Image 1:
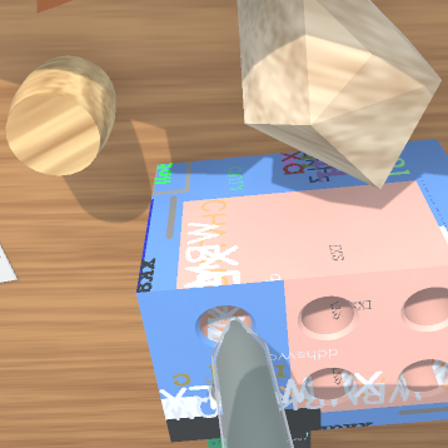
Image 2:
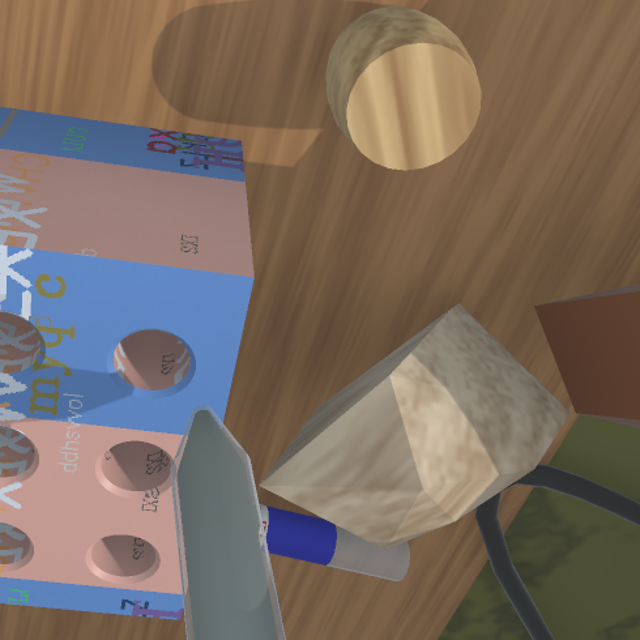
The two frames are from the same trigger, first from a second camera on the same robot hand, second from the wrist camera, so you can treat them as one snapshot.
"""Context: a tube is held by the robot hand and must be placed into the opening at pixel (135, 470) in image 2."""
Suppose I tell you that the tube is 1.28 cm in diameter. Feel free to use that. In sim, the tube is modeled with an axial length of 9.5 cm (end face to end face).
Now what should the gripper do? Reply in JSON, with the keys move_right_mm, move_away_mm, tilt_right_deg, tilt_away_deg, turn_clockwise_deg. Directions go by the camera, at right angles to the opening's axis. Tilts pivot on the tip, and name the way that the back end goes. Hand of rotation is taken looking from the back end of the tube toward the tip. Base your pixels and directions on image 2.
{"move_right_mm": -11.2, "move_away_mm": 22.5, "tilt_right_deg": -8, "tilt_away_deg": -7, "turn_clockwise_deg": 0}
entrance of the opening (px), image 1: [328, 318]
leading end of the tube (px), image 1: [233, 322]
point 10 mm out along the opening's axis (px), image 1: [334, 351]
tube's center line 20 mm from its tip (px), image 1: [246, 385]
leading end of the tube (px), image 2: [202, 411]
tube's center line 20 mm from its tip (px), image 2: [217, 516]
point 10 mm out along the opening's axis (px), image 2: [131, 512]
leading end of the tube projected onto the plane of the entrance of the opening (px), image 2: [202, 383]
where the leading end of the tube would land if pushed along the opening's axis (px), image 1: [233, 299]

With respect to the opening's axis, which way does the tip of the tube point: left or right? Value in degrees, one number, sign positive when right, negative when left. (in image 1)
-7

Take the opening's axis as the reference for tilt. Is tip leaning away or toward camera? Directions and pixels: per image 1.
away

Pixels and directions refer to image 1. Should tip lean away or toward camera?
toward
